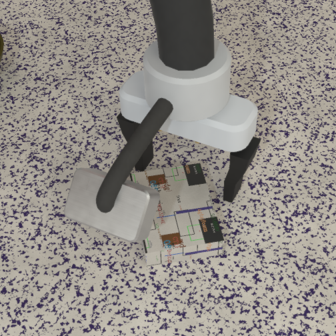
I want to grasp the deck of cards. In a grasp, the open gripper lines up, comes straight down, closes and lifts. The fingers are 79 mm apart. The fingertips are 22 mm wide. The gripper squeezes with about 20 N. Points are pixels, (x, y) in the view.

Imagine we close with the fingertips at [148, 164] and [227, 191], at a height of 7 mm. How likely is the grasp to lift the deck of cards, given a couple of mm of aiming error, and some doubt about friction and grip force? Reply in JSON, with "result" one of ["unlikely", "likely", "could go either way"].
{"result": "unlikely"}
